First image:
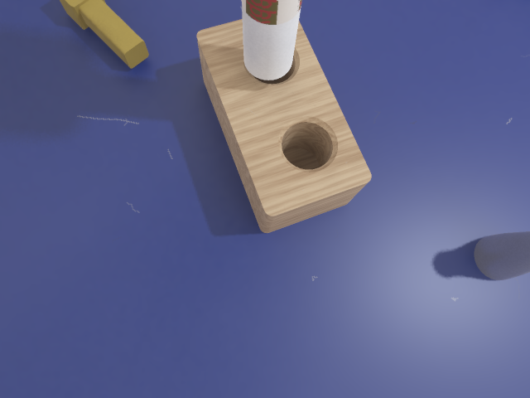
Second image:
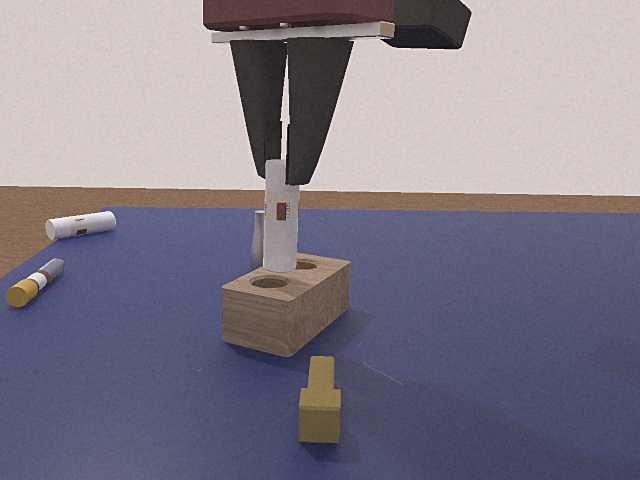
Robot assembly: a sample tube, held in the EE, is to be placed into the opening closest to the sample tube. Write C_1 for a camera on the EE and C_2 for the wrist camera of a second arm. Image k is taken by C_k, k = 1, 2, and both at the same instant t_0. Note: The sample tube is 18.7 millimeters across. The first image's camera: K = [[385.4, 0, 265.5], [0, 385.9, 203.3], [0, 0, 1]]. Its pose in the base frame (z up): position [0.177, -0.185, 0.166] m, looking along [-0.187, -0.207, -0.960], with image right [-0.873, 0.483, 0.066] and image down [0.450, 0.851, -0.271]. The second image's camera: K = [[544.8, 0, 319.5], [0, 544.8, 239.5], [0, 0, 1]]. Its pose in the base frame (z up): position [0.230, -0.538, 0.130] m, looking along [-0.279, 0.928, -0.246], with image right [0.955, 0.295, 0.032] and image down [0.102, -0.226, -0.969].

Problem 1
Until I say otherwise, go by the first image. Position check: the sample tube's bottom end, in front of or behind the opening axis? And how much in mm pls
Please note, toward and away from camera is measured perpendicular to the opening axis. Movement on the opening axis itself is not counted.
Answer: 5.8 mm in front
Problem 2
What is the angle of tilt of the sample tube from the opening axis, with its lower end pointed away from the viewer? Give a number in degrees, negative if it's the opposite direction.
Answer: 0
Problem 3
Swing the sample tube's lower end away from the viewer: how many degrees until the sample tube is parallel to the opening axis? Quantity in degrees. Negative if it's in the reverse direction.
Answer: 0
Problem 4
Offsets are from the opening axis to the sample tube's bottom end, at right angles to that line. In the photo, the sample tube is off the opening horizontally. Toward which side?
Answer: The left side
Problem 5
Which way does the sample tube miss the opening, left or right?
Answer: left
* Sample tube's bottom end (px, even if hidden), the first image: (268, 60)
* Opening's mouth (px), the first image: (271, 60)
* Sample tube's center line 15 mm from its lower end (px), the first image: (269, 33)
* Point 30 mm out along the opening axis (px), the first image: (278, 3)
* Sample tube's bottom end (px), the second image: (279, 268)
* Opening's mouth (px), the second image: (269, 281)
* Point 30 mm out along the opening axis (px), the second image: (270, 229)
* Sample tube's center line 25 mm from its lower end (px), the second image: (281, 225)
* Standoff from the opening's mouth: 7.2 mm
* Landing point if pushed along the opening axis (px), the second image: (279, 280)
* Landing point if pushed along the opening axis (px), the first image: (266, 71)
